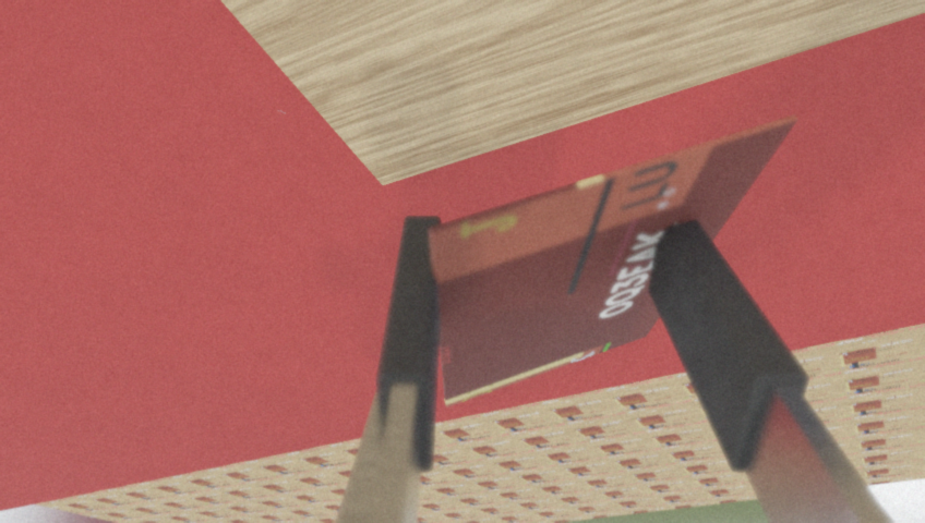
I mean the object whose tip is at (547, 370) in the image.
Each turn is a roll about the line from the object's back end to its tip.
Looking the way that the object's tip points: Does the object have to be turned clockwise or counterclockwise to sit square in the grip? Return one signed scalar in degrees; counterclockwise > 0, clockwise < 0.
-20
